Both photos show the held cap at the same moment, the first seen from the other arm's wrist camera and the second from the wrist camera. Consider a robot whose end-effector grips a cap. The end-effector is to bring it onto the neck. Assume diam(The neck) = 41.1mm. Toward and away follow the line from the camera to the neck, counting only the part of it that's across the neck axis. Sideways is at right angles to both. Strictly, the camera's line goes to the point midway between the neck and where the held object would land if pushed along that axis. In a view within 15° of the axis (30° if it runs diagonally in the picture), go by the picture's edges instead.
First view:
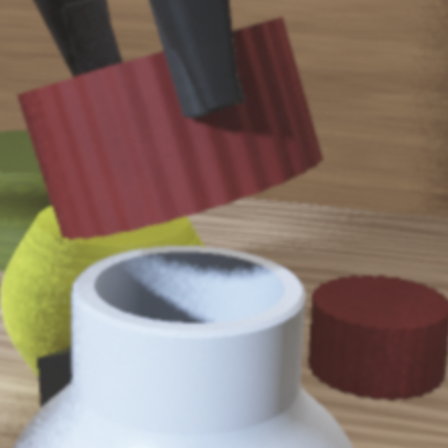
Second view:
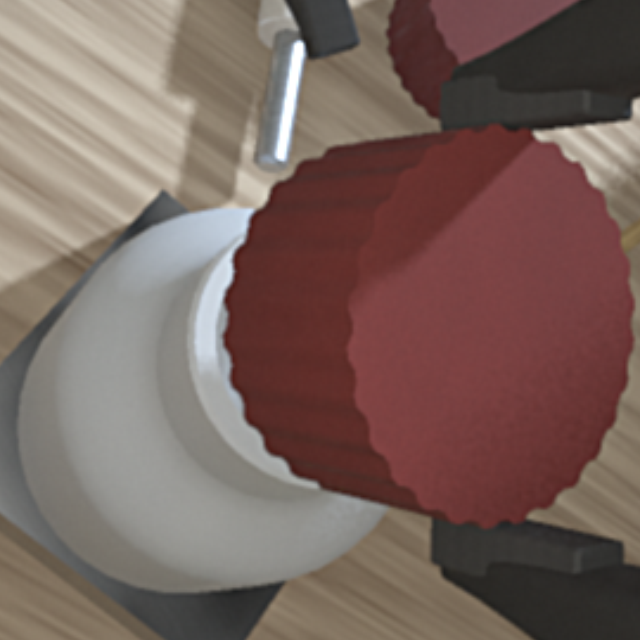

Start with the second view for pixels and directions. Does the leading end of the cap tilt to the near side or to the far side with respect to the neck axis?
Near side
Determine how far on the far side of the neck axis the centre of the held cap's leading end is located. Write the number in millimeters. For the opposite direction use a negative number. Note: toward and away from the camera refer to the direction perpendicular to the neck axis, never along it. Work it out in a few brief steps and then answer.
The second view: leading end at (375, 317), neck at (328, 345)
The first view: leading end at (192, 195), neck at (189, 284)
Let g be the gap along the axis, d the offset away from the second view's camera, and s the offset downward in the second view
s ≈ -0.1 mm
In the second view it looks 7.2 mm out along the axis: 0.43 g + 0.9 d = 7.2
In the first view it looks 15.3 mm out along the axis: 0.93 g - 0.28 d + 0.25 s = 15.3
Solving: g = 16.5 mm, d = 0.1 mm
So: 0.1
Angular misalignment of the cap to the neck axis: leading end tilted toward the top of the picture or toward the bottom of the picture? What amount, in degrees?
20° up
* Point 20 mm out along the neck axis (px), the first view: (192, 175)
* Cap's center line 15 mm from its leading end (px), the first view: (167, 111)
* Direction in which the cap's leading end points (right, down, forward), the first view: [0.28, 0.95, 0.12]
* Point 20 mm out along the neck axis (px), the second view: (386, 312)
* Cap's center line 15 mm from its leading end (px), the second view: (450, 322)
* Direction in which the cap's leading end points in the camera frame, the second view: [-0.66, 0.00, 0.75]
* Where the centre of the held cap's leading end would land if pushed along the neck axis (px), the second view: (328, 344)
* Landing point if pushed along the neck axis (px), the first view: (190, 284)
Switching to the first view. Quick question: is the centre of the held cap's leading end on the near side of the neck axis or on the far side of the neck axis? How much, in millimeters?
0.2 mm to the near side
